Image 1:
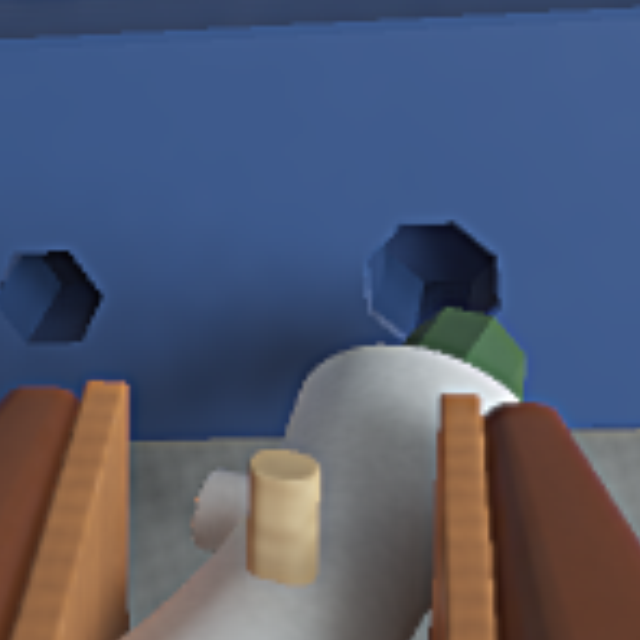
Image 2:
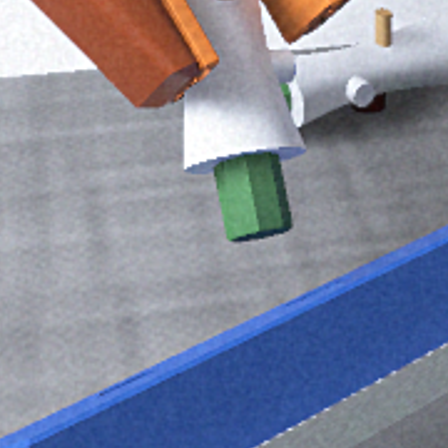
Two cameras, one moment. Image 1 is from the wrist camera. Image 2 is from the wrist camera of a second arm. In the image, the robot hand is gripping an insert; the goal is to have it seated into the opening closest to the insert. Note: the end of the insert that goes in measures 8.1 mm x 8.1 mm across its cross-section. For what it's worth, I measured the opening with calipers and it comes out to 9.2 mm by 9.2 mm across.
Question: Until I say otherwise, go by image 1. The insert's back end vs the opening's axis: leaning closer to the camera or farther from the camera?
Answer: Farther
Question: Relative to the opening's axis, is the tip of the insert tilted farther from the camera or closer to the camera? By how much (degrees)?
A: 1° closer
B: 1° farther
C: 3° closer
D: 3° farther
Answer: C
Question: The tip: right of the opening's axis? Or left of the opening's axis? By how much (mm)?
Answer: Right, 3.5 mm
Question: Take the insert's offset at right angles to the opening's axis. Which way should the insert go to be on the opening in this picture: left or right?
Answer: left
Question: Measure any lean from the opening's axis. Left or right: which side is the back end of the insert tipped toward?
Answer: Left
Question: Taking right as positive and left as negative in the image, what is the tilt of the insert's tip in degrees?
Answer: 14°
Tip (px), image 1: (468, 362)
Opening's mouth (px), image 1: (432, 284)
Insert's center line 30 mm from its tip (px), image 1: (297, 619)
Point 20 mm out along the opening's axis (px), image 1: (403, 424)
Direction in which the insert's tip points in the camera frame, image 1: [0.34, -0.25, 0.91]
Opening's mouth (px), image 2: (315, 292)
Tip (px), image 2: (260, 235)
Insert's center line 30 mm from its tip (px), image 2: (217, 17)
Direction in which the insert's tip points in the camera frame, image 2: [0.21, 0.96, -0.18]
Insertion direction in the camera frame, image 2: [0.41, 0.91, -0.04]
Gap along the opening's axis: 9.7 mm
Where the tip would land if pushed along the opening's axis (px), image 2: (290, 303)
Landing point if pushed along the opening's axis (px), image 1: (478, 298)
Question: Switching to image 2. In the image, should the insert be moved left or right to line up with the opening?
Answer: Right
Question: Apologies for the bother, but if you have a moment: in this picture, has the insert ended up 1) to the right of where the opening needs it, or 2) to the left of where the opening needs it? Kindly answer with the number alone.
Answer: 2
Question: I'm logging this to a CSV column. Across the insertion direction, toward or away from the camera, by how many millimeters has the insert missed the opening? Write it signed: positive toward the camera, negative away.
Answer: 0.6
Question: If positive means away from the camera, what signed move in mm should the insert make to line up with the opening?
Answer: +0.6 mm
